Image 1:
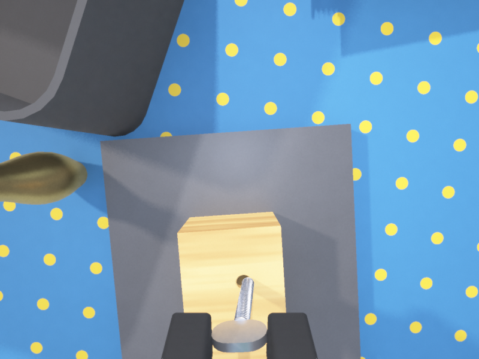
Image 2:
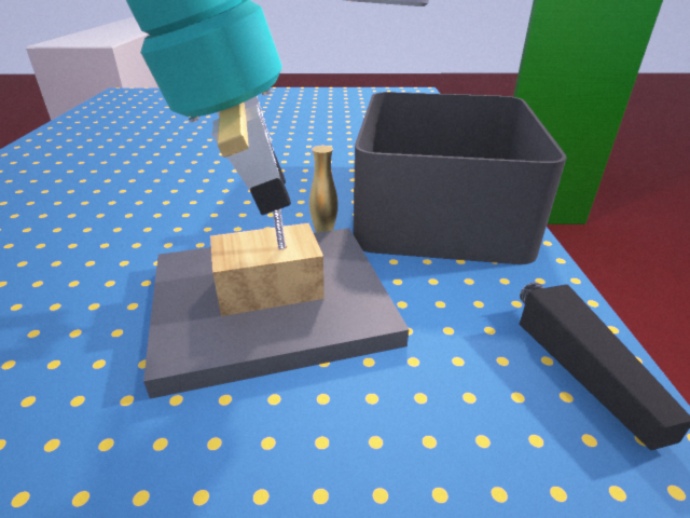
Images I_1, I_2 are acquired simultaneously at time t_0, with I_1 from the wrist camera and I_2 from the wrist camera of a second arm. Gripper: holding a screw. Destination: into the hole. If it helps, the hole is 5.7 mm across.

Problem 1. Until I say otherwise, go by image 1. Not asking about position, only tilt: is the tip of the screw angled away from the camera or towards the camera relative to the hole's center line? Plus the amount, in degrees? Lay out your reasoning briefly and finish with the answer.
If it were straight, the screw would be seen about 22° from end-on
It's seen about 25° from end-on
Its tail end leans 25 - 22 = 3° away from the camera, so its tip points towards the camera
So: Towards, 3°

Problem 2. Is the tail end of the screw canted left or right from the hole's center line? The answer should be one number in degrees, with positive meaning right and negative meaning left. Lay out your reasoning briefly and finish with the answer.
Tip at [248, 282]
30 mm back along its center line: [241, 326]
If it were straight, that would be at [250, 321]
The difference has a component of 9.9 px left
At about 3.3 px/mm, that's 9.9 / 3.3 = 3.0 mm
Its tail end leans asin(3.0 / 30) = 6° that way, so its tip points right
So: -6
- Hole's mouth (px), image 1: [243, 282]
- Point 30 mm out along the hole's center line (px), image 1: [245, 321]
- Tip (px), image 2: [282, 247]
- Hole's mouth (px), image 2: [281, 247]
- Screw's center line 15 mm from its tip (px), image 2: [278, 225]
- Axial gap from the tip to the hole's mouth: 0.4 mm
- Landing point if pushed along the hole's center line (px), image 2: [282, 248]
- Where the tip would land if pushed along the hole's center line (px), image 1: [248, 282]

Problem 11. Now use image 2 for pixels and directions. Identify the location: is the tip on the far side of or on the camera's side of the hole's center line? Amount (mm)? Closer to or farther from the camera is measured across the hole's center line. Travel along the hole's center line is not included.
Camera's side, 1.7 mm

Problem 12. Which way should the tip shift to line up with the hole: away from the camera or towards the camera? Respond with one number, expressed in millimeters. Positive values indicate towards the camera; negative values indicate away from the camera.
-1.7
